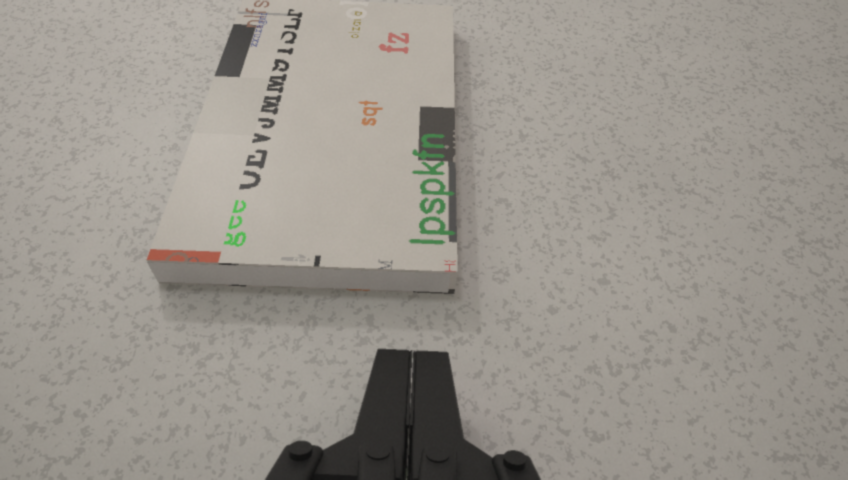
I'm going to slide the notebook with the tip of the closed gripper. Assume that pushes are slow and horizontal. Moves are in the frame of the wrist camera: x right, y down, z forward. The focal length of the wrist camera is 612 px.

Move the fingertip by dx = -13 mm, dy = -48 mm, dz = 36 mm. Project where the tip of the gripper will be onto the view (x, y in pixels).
(376, 211)

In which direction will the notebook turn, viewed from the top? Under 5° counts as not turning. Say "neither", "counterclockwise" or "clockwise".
neither
